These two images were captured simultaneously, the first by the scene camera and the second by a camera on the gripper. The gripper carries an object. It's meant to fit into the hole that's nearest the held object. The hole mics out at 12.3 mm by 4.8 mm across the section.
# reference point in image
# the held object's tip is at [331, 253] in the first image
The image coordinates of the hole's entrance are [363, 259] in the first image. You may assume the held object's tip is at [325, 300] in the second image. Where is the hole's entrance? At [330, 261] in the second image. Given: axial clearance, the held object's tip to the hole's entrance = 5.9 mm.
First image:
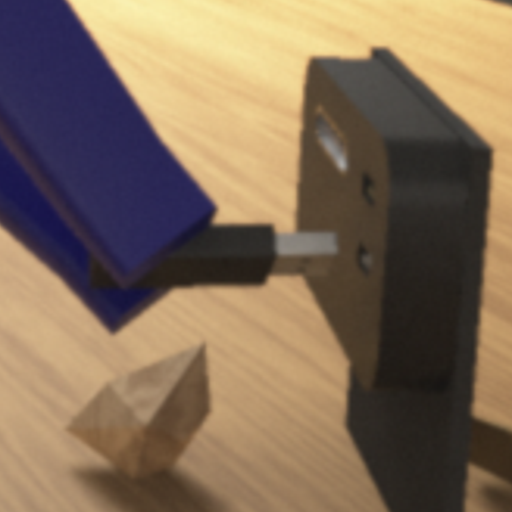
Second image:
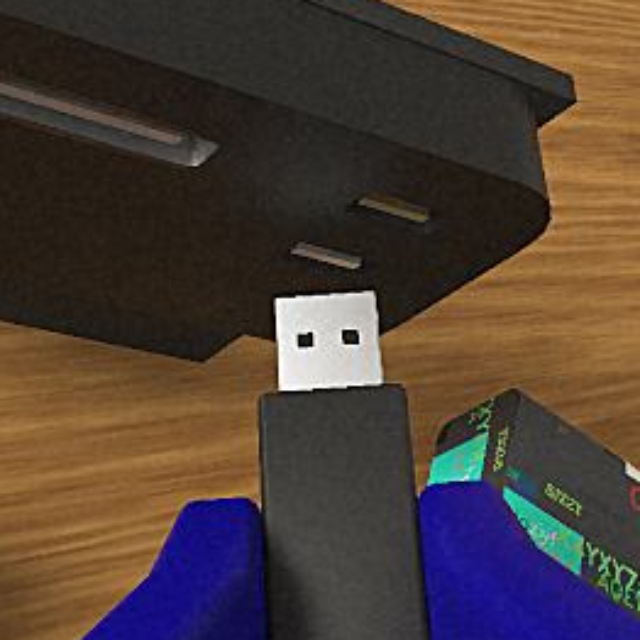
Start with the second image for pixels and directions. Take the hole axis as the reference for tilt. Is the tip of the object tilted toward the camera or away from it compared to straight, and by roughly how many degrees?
Toward the camera, 2.1°

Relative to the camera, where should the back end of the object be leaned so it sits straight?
Toward the camera

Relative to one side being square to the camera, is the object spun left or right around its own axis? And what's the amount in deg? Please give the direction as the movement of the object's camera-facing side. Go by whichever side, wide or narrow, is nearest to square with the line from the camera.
0.0°

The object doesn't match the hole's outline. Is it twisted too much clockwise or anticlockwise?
anticlockwise

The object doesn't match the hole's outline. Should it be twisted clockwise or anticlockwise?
clockwise
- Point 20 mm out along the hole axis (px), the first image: [259, 257]
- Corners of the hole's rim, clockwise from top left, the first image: [358, 239], [370, 256], [368, 280], [357, 262]
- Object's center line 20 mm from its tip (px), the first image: [228, 255]
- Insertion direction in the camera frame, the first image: [0.99, 0.02, 0.15]
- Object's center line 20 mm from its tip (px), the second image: [336, 466]
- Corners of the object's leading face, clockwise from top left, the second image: [274, 296], [375, 289], [375, 304], [276, 311]
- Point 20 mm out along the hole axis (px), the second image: [341, 417]
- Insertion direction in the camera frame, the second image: [-0.06, -0.81, 0.58]
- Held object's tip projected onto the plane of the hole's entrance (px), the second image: [322, 256]
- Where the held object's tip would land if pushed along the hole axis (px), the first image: [362, 254]

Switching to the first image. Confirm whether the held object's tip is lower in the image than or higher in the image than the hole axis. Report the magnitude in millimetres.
1.0 mm higher

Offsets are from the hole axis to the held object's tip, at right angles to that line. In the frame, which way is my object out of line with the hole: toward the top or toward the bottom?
top
